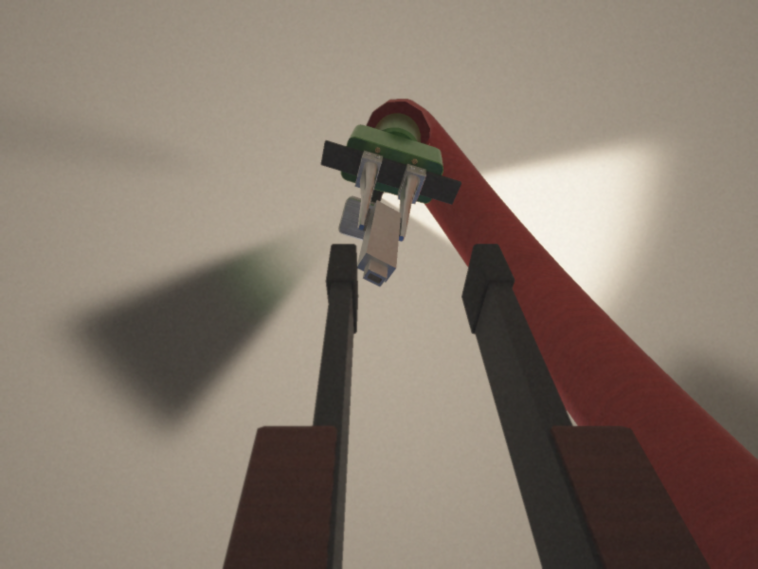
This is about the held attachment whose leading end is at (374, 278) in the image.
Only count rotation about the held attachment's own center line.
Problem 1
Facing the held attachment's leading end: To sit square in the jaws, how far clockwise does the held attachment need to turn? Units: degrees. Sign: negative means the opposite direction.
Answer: -13
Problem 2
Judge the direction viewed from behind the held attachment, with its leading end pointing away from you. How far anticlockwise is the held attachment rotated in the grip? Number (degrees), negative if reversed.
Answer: 13
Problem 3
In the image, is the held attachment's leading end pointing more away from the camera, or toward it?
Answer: toward
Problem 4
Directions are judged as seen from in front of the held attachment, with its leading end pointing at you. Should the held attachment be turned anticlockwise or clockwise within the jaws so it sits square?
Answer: anticlockwise
